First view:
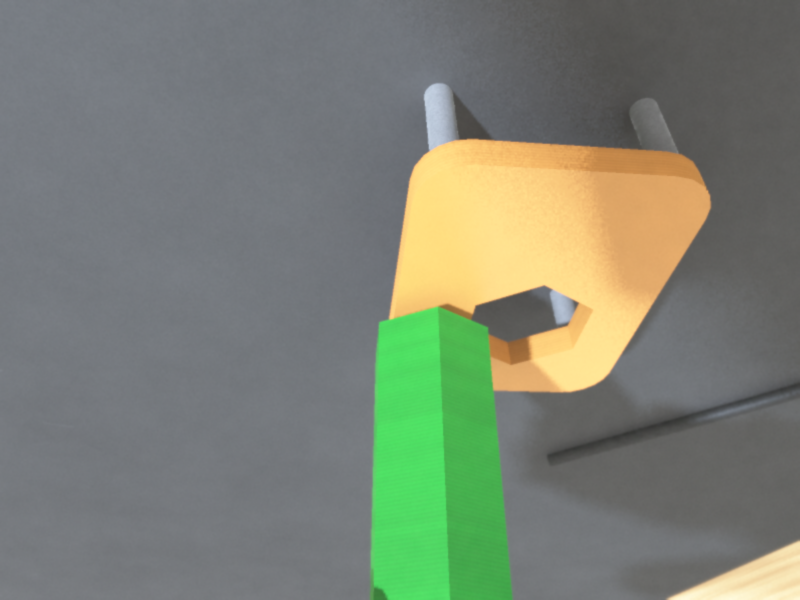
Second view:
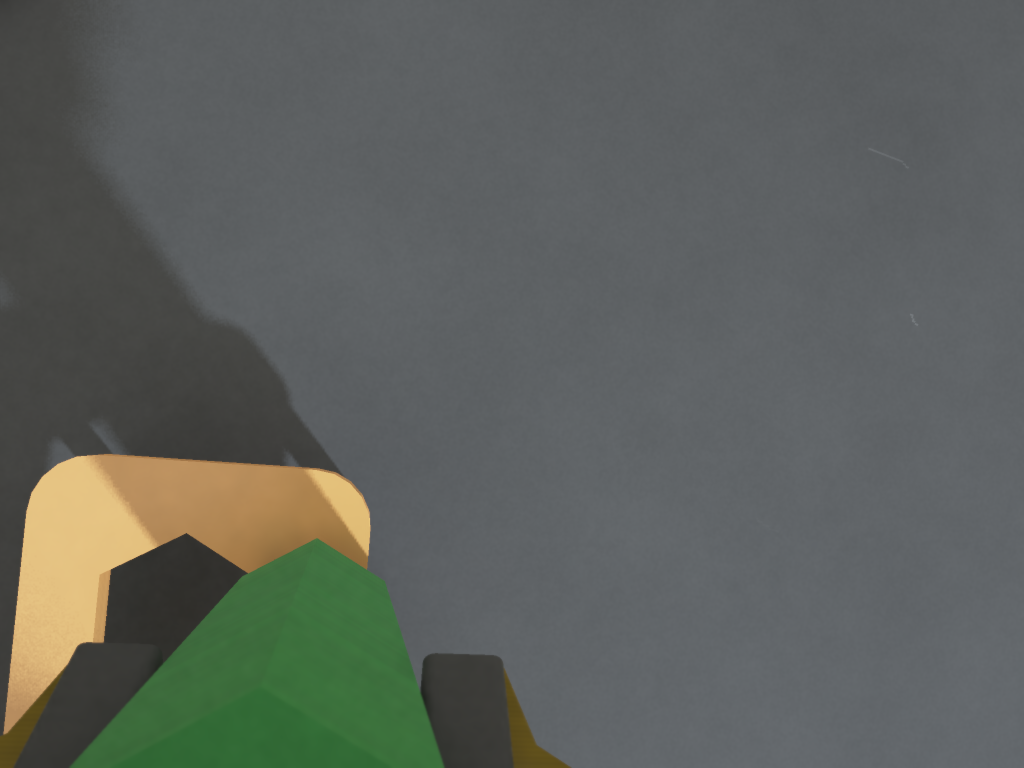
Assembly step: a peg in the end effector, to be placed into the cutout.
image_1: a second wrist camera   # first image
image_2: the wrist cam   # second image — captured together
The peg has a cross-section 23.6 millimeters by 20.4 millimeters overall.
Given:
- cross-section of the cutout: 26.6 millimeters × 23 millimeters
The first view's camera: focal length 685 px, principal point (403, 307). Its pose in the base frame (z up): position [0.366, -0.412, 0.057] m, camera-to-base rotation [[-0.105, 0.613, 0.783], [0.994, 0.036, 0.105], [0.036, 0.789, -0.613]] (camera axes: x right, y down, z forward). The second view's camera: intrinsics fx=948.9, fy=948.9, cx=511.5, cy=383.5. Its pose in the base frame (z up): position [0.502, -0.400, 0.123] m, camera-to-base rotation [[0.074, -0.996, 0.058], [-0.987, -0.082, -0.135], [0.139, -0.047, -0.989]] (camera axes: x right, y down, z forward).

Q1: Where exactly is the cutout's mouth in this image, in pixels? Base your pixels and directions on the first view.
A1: (526, 328)

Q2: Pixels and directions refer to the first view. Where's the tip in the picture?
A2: (430, 342)

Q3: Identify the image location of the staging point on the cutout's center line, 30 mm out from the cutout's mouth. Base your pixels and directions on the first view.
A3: (552, 470)

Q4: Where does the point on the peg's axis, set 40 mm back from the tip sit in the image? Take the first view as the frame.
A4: (436, 551)

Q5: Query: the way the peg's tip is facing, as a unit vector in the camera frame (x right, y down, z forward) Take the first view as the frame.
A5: [0.00, -0.81, 0.59]

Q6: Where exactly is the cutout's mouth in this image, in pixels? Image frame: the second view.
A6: (177, 625)

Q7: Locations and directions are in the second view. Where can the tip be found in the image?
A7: (311, 619)

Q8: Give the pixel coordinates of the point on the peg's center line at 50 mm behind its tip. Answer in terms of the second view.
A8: (291, 708)

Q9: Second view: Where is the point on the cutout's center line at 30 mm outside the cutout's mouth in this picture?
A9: (122, 679)

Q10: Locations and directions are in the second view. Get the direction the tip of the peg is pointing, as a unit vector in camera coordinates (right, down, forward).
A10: [-0.17, 0.08, 0.98]

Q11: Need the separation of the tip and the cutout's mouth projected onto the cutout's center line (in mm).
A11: 2.5 mm

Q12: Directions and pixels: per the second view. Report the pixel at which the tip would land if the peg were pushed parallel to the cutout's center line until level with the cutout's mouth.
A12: (312, 616)

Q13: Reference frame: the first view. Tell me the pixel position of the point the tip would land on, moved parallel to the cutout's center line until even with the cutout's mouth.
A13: (429, 331)

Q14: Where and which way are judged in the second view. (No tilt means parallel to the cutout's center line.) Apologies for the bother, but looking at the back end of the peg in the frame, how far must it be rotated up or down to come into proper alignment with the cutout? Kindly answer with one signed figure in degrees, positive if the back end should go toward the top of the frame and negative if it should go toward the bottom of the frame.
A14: -2°

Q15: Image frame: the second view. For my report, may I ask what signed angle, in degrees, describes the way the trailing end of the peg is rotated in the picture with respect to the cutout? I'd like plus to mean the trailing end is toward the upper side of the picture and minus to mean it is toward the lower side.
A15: +2°

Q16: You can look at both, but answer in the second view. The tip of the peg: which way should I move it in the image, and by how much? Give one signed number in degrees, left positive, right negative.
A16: -2°

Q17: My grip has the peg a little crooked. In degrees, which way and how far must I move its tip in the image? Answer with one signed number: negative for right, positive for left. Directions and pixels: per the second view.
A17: -2°

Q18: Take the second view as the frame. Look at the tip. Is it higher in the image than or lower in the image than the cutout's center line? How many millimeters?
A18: higher, 0.7 mm
